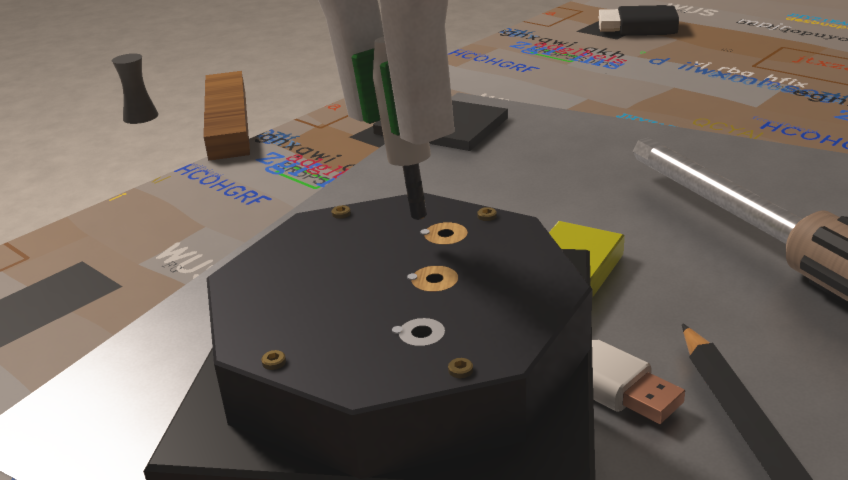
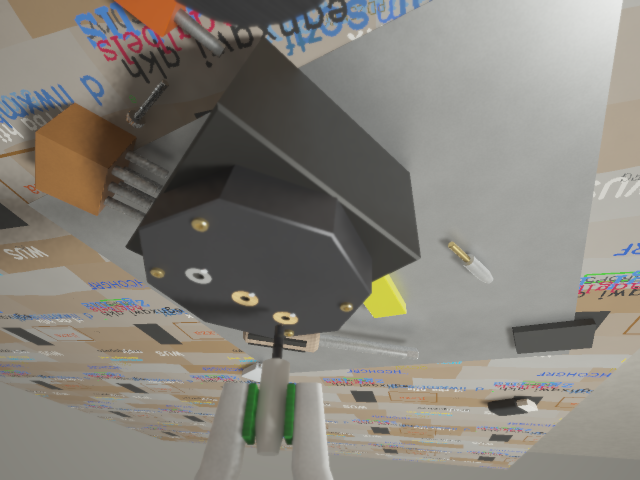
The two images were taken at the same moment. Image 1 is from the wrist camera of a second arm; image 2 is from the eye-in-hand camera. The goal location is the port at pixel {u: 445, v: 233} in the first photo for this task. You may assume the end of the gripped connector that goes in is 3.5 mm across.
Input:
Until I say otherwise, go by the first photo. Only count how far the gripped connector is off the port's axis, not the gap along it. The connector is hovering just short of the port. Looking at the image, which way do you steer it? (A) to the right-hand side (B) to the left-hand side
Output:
A

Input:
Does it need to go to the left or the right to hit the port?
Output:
right

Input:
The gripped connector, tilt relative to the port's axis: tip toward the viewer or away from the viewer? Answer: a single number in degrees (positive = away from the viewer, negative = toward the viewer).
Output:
-4

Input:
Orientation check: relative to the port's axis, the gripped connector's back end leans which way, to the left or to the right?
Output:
left

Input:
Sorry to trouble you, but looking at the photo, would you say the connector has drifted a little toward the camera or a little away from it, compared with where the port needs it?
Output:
toward
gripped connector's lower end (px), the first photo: [419, 217]
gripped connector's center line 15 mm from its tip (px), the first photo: [408, 152]
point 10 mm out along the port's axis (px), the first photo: [443, 193]
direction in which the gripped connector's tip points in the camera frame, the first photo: [0.15, 0.88, 0.45]
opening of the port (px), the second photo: [285, 318]
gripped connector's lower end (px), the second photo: [280, 325]
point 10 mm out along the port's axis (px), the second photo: [280, 342]
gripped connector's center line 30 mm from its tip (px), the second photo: [271, 417]
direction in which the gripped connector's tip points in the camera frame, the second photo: [0.00, -0.73, 0.69]
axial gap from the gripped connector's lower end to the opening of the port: 6.6 mm
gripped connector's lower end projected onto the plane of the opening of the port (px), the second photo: [283, 309]
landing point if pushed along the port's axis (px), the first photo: [421, 243]
